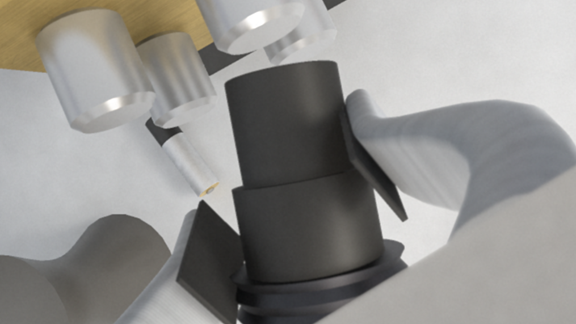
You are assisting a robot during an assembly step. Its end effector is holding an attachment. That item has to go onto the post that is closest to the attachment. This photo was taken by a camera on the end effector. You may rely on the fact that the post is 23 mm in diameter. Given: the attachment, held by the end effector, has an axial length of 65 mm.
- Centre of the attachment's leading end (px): (280, 73)
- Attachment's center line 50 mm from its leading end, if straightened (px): (372, 270)
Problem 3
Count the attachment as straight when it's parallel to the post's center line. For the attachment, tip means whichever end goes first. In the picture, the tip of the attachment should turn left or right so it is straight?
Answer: left
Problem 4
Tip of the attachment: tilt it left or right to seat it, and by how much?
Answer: Left by 14°
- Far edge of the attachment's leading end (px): (284, 80)
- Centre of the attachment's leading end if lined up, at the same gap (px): (282, 73)
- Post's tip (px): (264, 35)
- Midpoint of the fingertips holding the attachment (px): (288, 175)
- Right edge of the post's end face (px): (300, 18)
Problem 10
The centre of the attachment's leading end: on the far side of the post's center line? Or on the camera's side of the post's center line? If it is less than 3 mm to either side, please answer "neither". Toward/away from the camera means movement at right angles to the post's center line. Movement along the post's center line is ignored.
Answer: neither
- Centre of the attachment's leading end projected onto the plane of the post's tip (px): (262, 36)
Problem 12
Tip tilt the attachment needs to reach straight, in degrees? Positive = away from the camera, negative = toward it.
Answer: +3°
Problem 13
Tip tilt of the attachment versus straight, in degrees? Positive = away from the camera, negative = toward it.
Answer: -3°
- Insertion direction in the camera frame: [-0.42, -0.90, 0.08]
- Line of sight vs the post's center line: 75°
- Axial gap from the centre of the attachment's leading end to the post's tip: 9.9 mm
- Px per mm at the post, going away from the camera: 1.1
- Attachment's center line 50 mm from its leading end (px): (320, 283)
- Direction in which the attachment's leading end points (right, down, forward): [-0.19, -0.98, 0.02]
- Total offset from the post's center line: 0.4 mm
